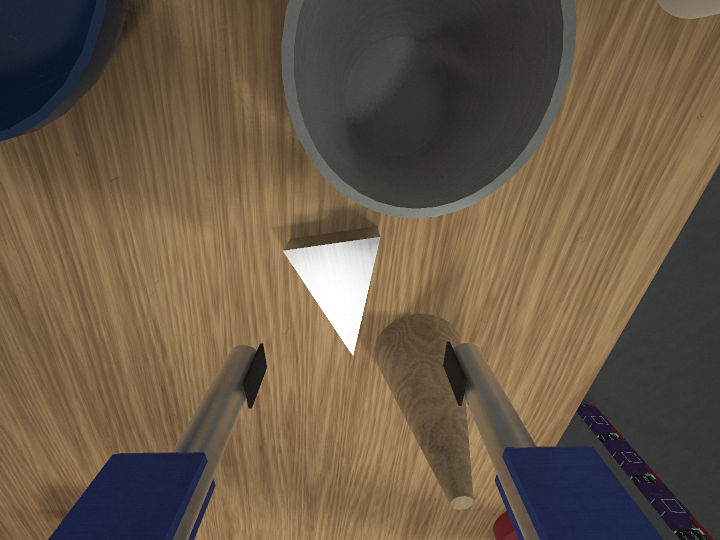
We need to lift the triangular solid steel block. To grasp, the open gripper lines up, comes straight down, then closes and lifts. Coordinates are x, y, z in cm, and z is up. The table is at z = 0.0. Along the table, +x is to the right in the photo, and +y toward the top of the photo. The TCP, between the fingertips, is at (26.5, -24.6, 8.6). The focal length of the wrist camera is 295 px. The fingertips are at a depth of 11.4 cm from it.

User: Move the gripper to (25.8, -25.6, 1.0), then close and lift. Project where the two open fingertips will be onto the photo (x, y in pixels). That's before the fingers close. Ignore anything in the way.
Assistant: (288, 286) and (397, 285)

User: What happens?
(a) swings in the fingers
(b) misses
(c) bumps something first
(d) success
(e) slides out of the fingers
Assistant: d
